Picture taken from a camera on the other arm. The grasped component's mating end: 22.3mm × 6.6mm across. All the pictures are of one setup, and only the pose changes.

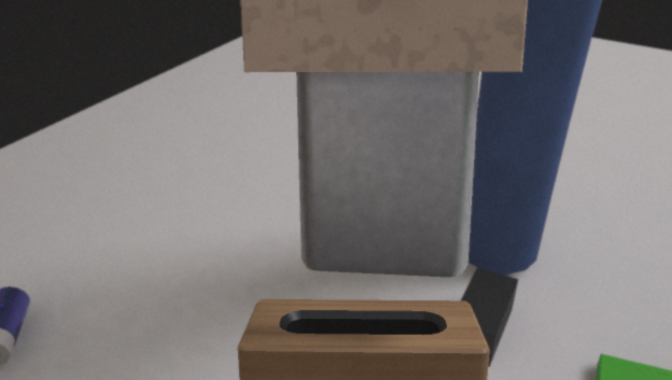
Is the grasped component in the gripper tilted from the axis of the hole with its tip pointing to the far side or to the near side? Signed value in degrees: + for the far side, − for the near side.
0
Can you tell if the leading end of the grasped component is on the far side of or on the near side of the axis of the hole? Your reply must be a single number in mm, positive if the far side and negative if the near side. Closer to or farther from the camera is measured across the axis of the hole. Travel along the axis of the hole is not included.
-4.9

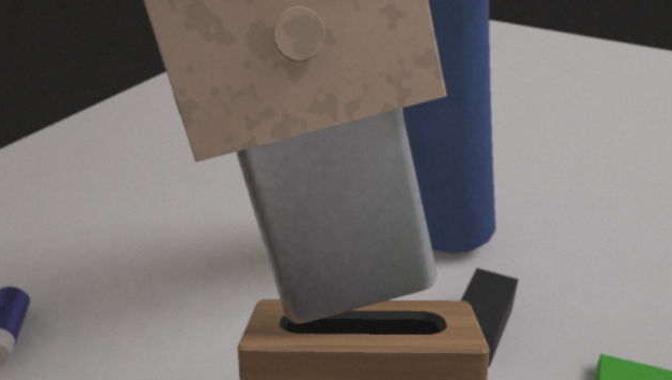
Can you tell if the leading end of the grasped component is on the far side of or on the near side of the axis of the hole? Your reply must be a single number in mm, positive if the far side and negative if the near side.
-1.9

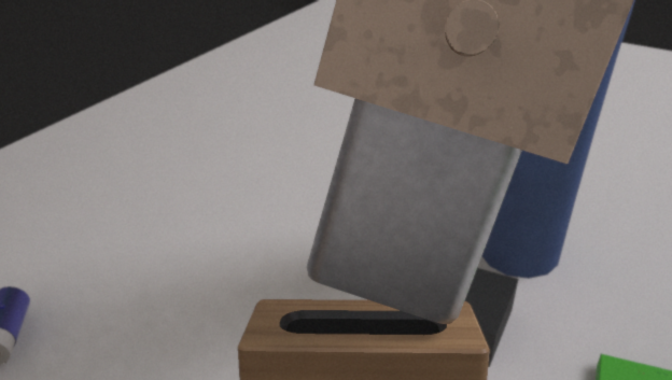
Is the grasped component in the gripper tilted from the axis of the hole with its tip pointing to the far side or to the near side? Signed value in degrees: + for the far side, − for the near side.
0
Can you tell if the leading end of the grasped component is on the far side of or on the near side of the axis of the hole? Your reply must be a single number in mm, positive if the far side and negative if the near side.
-2.7

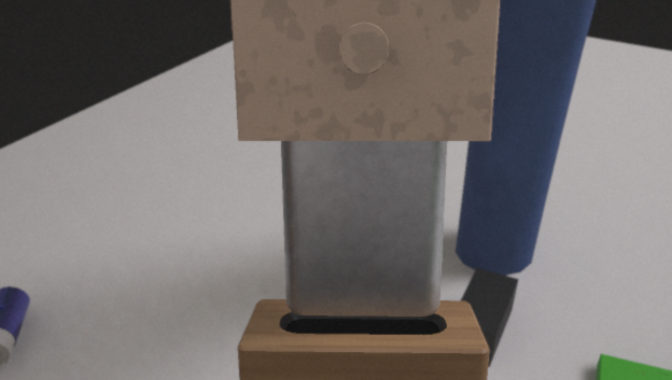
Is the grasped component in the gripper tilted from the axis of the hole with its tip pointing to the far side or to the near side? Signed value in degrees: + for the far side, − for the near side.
0
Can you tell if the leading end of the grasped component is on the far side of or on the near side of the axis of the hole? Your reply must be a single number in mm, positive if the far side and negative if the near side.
0.0

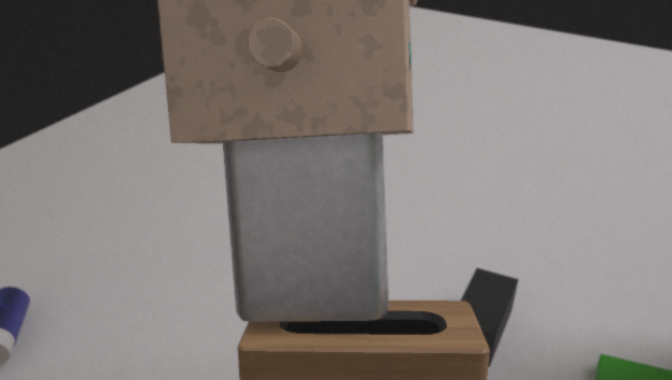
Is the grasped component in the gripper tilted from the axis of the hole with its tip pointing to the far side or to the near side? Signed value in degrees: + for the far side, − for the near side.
-8
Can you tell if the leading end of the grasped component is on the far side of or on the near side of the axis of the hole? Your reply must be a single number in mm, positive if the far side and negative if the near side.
-0.9
